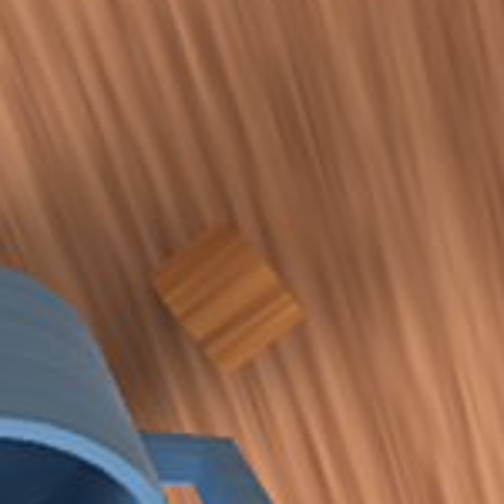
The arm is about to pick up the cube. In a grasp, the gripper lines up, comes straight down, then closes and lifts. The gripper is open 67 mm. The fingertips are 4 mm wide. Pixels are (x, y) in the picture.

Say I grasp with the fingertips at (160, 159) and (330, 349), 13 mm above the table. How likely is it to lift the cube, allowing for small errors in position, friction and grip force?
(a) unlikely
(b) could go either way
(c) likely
b
